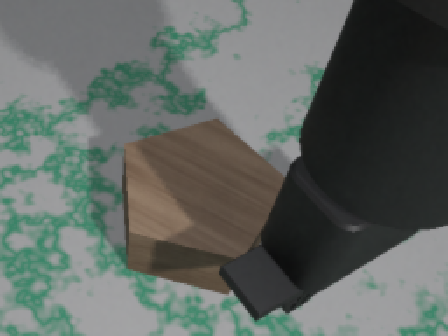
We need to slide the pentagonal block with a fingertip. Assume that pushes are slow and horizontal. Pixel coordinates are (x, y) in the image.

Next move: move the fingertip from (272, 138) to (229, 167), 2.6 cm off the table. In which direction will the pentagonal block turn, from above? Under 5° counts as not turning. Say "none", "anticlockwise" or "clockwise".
none
